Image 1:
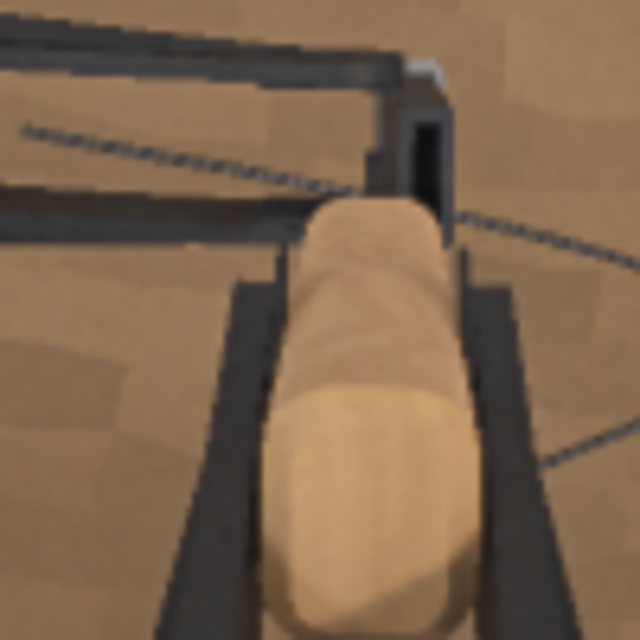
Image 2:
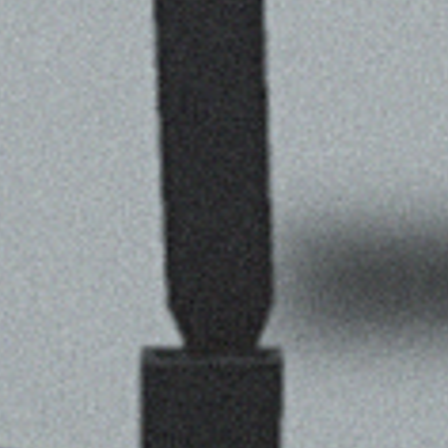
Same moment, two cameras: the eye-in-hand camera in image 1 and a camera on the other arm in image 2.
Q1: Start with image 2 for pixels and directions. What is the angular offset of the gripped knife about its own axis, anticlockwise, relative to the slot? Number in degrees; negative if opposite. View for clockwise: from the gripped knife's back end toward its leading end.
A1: 0
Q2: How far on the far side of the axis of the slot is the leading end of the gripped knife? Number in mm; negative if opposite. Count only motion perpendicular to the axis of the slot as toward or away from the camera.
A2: -7
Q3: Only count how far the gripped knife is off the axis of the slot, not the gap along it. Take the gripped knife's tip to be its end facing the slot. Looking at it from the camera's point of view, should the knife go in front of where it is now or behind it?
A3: behind
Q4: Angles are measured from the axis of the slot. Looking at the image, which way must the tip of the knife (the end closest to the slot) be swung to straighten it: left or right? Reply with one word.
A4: left
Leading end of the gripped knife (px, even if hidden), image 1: [373, 192]
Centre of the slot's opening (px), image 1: [426, 179]
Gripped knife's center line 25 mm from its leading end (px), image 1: [373, 222]
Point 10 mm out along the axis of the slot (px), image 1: [431, 193]
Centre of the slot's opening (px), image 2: [211, 354]
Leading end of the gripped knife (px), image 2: [222, 358]
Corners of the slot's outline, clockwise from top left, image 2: [156, 350], [266, 350], [267, 357], [154, 357]
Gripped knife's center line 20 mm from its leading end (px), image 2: [216, 211]
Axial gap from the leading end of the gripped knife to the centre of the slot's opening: 2 mm
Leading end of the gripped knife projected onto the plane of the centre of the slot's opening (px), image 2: [222, 371]
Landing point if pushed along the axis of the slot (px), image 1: [373, 189]
